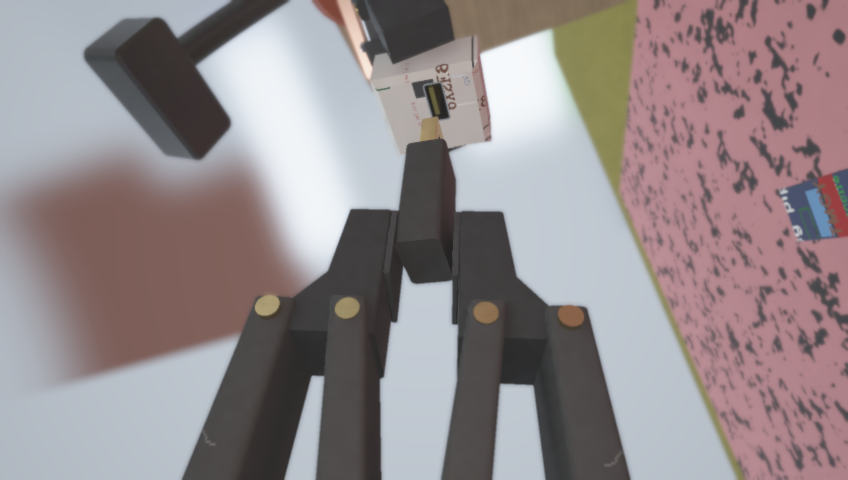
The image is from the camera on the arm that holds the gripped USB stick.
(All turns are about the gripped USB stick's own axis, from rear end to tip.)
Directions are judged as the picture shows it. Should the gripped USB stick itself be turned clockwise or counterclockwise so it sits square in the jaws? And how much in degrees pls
clockwise, 12 deg
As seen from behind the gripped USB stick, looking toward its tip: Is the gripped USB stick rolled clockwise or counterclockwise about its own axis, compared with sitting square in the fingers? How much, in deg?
counterclockwise, 12 deg
